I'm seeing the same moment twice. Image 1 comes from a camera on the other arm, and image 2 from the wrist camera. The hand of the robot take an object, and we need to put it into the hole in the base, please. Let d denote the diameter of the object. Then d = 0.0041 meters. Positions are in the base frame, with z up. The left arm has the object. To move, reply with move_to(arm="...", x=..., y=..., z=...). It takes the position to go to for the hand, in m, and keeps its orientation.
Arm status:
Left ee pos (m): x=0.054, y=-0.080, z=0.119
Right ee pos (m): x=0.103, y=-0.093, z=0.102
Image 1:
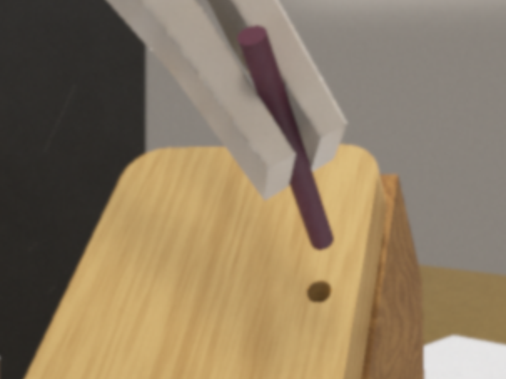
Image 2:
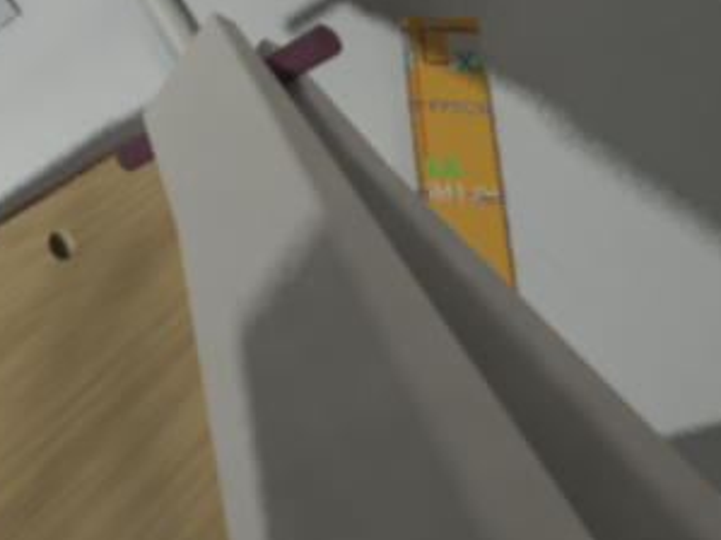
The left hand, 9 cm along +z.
move_to(arm="left", x=0.054, y=-0.080, z=0.209)
